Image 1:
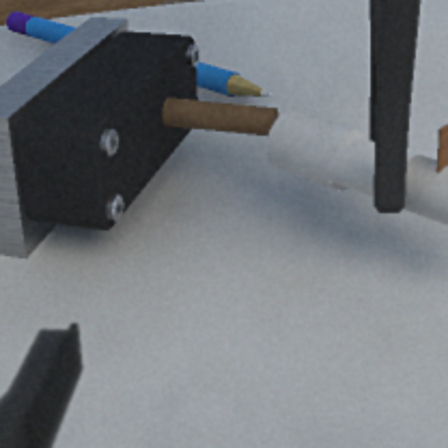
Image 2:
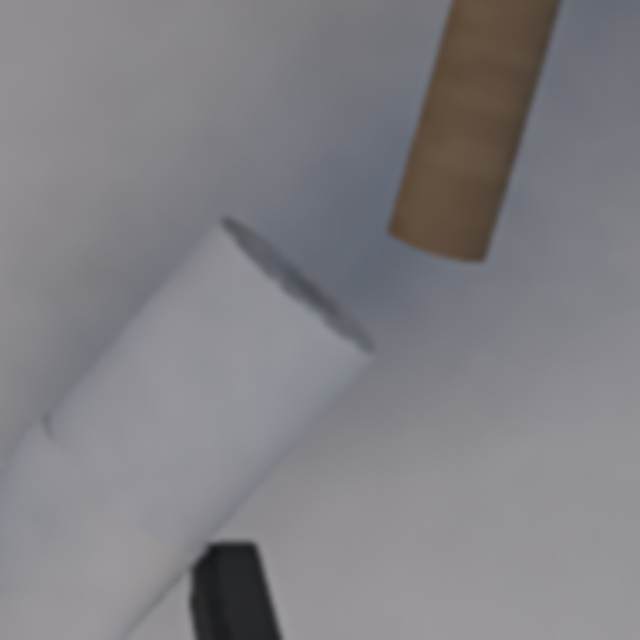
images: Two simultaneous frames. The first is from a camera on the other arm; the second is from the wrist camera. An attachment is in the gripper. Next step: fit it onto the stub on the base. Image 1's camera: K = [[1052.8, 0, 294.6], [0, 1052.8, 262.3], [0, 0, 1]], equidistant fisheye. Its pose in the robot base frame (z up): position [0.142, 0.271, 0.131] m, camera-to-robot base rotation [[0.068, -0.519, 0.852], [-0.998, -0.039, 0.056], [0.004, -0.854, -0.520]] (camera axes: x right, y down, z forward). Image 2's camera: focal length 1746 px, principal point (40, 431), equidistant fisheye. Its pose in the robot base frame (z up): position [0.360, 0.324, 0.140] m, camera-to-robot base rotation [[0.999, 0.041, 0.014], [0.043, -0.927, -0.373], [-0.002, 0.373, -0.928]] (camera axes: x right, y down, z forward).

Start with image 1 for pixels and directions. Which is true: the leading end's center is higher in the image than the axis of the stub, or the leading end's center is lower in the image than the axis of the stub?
lower
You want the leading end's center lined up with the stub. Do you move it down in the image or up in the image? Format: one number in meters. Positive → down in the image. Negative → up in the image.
-0.0039
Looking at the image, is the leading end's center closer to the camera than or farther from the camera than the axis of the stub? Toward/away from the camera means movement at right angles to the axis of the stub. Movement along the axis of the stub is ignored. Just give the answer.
closer
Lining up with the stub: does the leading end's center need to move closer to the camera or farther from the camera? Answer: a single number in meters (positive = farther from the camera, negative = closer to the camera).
0.0079
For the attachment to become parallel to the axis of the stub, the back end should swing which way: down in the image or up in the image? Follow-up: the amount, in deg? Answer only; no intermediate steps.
10 degrees up
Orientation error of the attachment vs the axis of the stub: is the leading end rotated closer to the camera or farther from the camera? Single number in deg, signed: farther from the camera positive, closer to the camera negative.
24
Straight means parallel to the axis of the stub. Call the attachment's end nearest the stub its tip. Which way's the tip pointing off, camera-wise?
Away from the camera.
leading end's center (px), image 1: (285, 139)
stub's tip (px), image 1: (274, 122)
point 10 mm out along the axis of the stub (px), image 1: (312, 126)
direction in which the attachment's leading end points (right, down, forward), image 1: [-0.77, -0.32, 0.56]
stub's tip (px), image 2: (436, 244)
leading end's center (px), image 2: (300, 282)
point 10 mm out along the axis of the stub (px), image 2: (397, 371)
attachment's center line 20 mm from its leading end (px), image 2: (124, 484)
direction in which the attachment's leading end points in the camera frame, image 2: [0.62, -0.73, -0.28]
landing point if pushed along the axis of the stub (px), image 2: (319, 215)
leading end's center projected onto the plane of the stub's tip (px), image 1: (265, 137)
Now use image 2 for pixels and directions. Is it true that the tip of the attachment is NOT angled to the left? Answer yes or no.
yes
